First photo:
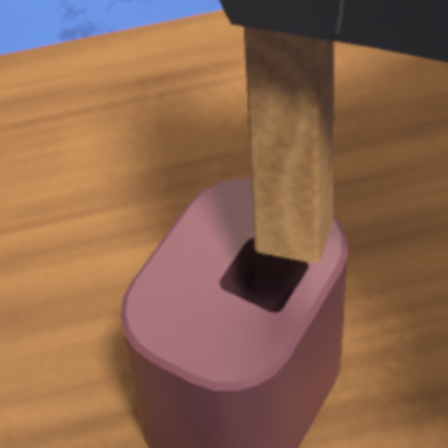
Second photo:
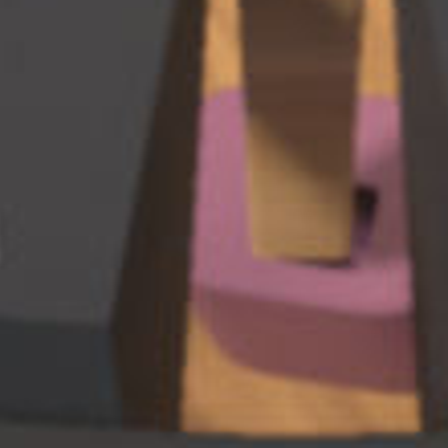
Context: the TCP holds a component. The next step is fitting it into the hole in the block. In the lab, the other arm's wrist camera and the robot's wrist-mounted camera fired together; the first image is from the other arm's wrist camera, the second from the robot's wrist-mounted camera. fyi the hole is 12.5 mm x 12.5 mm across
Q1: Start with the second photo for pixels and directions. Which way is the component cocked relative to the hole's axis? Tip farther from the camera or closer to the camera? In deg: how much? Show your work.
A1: Tip at (300, 217)
30 mm back along its center line: (300, 84)
If it were straight, that would be at (257, 99)
The difference has a component of 3.4 px farther from the camera
At about 8.47 px/mm, that's 3.4 / 8.47 = 0.4 mm
Its rear end leans asin(0.4 / 30) = 1° that way, so its tip points closer to the camera
=> Closer, 1 degree
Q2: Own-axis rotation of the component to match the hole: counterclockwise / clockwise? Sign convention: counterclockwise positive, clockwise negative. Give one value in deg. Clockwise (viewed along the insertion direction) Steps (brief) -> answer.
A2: Across its tip, its midline runs from (252, 217) to (348, 217)
Matched to the hole, that would run from (254, 208) to (347, 226)
So it's rolled about 13° counterclockwise
=> -13
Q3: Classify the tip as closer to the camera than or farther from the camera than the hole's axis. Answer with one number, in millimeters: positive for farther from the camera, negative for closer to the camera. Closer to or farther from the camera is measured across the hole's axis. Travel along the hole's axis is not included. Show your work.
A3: The second photo: tip at (300, 217), hole at (324, 222)
The first photo: tip at (294, 234), hole at (264, 274)
Let g be the gap along the axis, d the offset away from the second photo's camera, and s the offset to the right in the second photo
s ≈ -2.5 mm
In the second photo it looks 1.4 mm out along the axis: 0.42 g + 0.91 d + 0.01 s = 1.4
In the first photo it looks 6.3 mm out along the axis: 0.56 g + 0.01 d + 0.83 s = 6.3
Solving: g = 15.1 mm, d = -5.4 mm
=> -5.4
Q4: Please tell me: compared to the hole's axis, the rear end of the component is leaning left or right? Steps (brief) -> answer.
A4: Tip at (300, 217)
30 mm back along its center line: (300, 84)
If it were straight, that would be at (257, 99)
The difference has a component of 45.8 px right
At about 10.14 px/mm, that's 45.8 / 10.14 = 4.5 mm
Its rear end leans asin(4.5 / 30) = 9° that way, so its tip points left
=> Right
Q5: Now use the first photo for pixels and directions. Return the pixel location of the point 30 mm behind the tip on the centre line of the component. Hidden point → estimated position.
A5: (291, 92)
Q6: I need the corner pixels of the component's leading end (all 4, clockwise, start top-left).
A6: (271, 206), (334, 218), (319, 264), (253, 252)
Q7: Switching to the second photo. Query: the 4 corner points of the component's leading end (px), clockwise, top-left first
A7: (253, 177), (347, 177), (349, 258), (251, 258)
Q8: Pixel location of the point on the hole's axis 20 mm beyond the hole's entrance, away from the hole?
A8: (302, 156)
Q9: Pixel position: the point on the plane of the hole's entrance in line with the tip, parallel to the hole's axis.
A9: (317, 263)
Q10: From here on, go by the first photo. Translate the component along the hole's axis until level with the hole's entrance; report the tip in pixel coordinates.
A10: (294, 285)
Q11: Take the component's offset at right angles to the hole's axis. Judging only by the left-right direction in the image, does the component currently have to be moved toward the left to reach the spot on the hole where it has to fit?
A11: Yes
